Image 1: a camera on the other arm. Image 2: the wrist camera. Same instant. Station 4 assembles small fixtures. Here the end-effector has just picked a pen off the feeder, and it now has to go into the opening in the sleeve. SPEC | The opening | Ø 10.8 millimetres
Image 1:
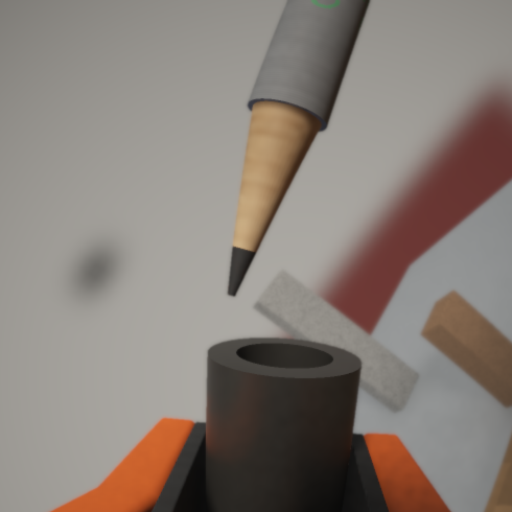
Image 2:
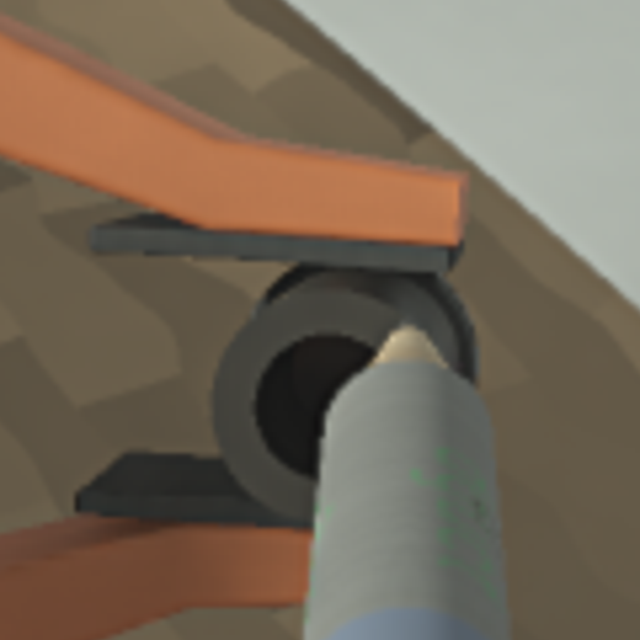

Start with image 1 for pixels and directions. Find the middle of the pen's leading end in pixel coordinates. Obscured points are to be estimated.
[231, 295]

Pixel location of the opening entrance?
[284, 354]

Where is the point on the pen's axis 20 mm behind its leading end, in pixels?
[278, 140]

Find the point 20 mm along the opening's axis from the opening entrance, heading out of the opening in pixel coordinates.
[299, 172]

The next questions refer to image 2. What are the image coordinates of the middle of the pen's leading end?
[409, 323]

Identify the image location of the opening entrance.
[328, 407]

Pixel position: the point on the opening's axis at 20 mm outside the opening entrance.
[300, 446]

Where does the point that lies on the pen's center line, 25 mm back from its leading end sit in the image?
[408, 448]

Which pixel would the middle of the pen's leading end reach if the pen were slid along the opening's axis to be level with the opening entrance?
[413, 317]

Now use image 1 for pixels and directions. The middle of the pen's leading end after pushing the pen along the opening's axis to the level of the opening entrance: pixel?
[228, 339]

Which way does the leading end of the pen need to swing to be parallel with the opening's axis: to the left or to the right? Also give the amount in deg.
Right, 12°

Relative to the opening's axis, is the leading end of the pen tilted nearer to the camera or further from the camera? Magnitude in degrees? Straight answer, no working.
Nearer, 3°

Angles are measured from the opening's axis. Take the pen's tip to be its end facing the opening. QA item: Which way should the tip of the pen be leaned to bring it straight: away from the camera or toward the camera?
The tip should be leaned 3° away from the camera.

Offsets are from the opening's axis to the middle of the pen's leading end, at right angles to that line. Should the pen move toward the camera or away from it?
toward

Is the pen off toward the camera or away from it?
away
